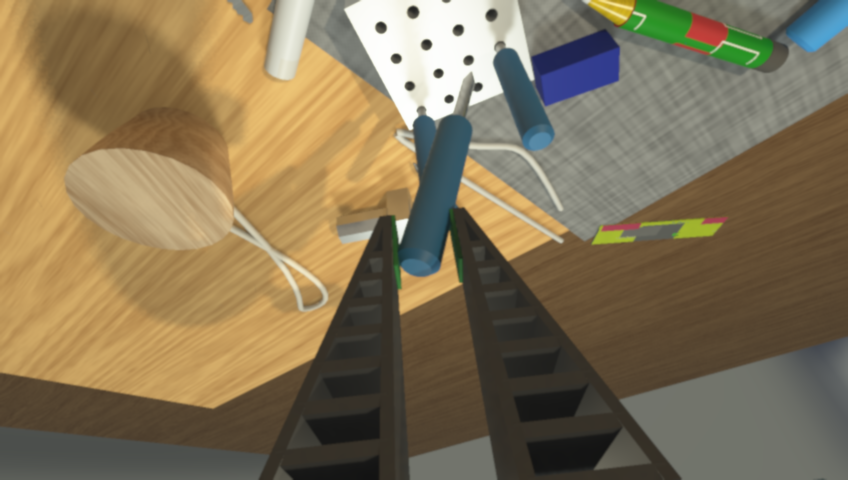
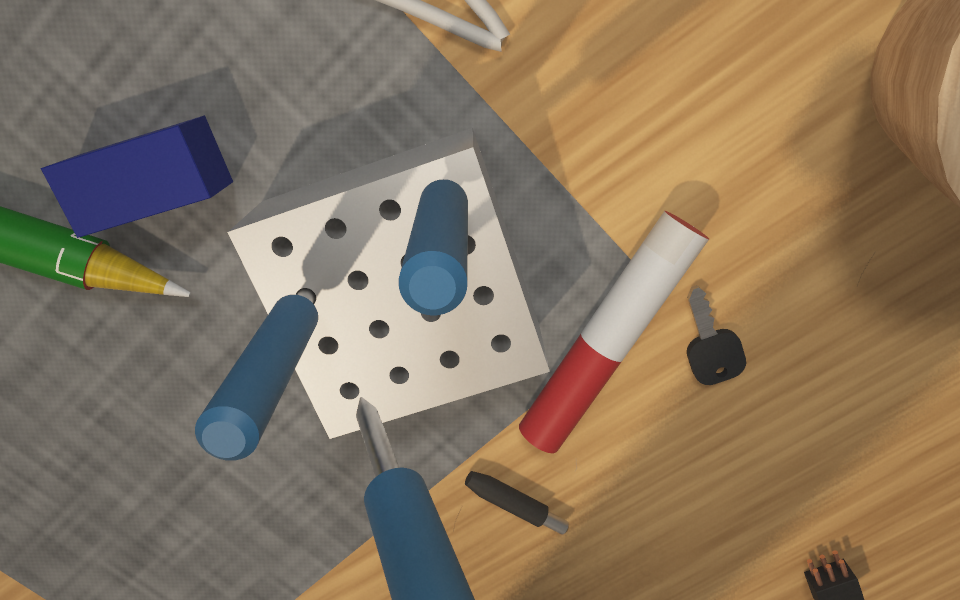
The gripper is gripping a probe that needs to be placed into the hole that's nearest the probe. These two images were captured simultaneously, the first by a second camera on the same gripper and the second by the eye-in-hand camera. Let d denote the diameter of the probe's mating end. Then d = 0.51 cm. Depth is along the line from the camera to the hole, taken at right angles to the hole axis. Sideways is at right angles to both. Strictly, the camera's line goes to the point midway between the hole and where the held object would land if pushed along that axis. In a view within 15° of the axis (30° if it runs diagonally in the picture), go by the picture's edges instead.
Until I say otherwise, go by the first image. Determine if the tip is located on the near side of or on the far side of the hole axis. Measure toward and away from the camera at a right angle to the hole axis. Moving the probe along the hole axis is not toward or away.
Near side

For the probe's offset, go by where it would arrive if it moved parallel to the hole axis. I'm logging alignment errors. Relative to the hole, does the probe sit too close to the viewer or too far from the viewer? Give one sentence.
It sits too close to the viewer.

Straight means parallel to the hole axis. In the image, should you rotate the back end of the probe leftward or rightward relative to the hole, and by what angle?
Rightward, 17°

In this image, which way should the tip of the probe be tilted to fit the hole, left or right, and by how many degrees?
Left, 17 degrees
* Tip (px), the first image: (471, 71)
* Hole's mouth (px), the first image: (458, 30)
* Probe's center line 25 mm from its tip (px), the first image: (461, 107)
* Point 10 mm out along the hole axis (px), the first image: (461, 40)
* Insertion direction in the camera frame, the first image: [-0.09, -0.78, 0.62]
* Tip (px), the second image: (361, 398)
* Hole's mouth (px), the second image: (379, 329)
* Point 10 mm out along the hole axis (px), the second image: (374, 344)
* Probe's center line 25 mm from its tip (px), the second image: (382, 456)
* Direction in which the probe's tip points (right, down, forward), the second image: [-0.32, -0.36, 0.88]
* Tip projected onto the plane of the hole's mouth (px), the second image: (379, 332)
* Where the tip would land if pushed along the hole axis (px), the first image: (458, 28)
